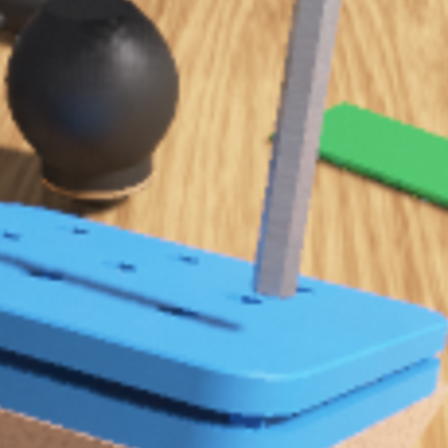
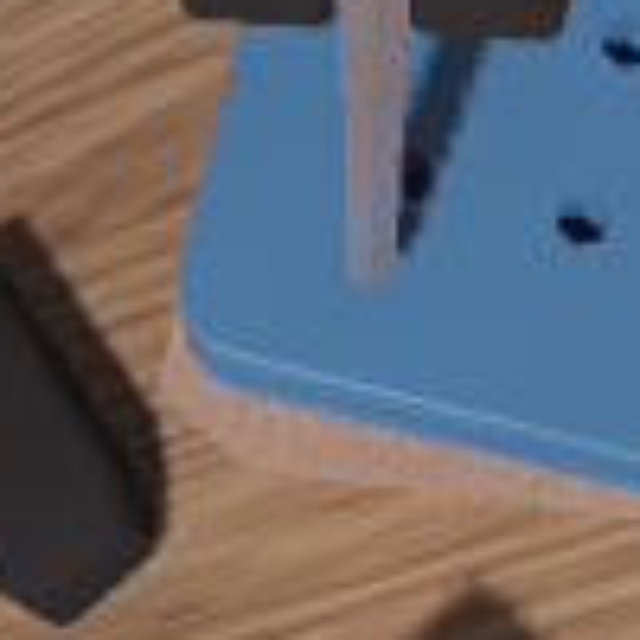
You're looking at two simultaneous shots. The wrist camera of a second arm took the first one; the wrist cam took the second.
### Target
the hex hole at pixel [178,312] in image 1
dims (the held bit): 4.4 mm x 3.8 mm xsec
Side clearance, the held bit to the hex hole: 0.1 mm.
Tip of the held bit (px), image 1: (272, 295)
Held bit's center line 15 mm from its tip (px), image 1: (296, 139)
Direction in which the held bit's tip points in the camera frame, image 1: [-0.16, 0.98, 0.13]
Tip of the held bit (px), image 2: (370, 265)
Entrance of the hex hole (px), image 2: (406, 176)
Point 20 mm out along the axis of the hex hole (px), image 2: (422, 42)
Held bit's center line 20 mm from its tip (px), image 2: (374, 130)
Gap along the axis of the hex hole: 4 mm
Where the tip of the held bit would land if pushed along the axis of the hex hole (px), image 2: (369, 286)
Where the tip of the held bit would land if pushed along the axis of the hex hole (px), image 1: (264, 337)
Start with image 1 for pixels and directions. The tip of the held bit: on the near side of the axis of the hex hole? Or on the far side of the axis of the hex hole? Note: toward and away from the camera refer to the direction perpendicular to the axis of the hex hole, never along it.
Near side
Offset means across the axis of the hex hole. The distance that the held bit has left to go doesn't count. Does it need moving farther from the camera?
Yes.
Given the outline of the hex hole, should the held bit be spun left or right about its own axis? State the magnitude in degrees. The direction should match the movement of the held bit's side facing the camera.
Unclear from this view: somewhere between 25° left and 3° right. I'd look again from closer, or from another side.
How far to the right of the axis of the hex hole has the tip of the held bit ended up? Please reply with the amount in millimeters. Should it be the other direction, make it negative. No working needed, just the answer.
9
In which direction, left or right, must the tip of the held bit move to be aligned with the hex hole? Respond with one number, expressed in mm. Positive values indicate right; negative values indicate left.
-9
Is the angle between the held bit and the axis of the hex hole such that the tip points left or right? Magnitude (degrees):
3° right
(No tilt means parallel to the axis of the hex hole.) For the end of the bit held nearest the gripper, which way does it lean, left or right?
left
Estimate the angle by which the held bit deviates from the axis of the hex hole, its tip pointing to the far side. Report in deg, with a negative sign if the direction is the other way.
1
